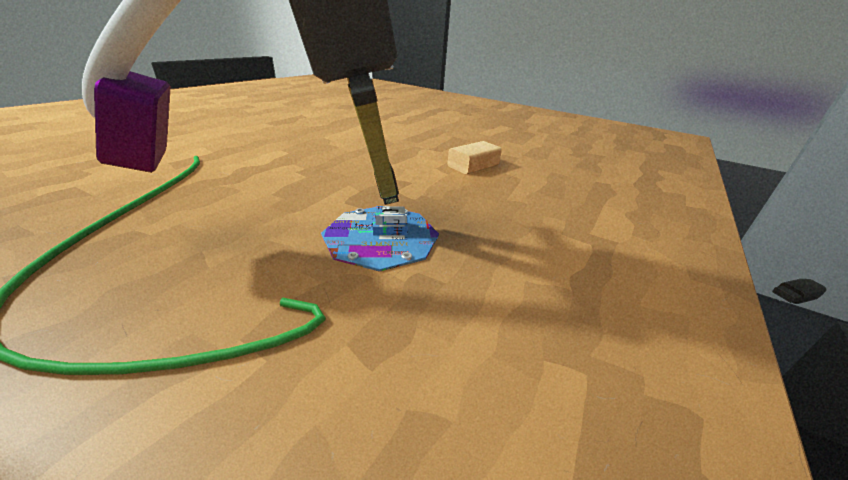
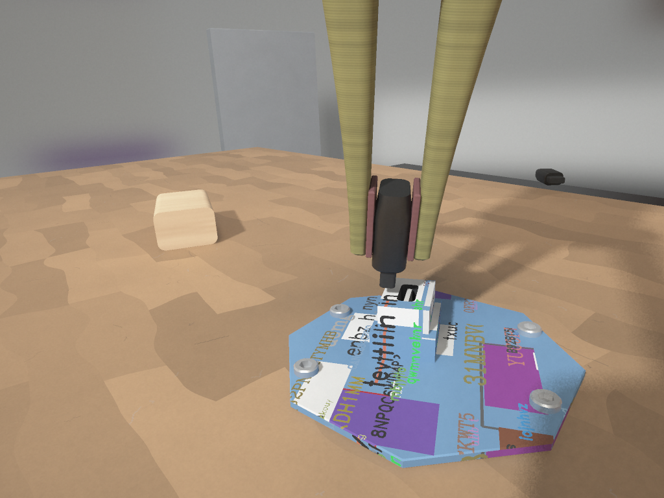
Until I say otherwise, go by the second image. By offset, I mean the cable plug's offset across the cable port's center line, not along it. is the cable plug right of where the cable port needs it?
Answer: no
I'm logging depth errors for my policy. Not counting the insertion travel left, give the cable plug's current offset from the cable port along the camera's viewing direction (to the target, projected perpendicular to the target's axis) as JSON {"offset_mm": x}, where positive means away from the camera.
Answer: {"offset_mm": 2}
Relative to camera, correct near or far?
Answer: Near
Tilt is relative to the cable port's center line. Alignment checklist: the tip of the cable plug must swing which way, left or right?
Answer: right
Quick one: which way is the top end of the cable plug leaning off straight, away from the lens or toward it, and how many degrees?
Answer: Toward the lens, 13°
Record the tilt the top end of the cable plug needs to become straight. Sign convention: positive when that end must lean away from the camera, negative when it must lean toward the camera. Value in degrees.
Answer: 13°
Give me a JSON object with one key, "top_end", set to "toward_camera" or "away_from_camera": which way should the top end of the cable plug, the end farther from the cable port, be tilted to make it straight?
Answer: {"top_end": "away_from_camera"}
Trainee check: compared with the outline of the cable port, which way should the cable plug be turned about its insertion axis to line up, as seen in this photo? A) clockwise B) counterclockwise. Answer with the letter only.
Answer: A
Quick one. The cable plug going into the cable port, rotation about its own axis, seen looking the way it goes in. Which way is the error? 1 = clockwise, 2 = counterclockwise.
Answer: 2
